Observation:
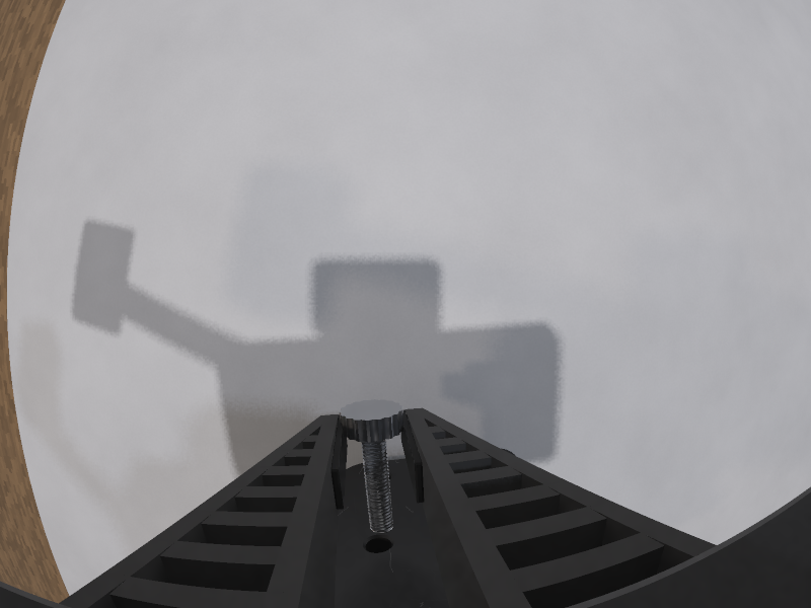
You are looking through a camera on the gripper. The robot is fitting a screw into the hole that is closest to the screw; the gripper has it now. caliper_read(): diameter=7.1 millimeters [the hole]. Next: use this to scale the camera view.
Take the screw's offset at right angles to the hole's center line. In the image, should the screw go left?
Yes

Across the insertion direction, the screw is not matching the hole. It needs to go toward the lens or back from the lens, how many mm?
Back from the lens, 4.4 mm.

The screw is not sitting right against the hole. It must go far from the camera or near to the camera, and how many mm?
Far from the camera, by 4.4 mm.

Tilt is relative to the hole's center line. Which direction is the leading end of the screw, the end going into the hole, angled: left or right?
left

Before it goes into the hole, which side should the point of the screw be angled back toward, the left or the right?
It should be angled back toward the right.

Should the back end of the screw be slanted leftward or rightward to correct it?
It should be slanted leftward.
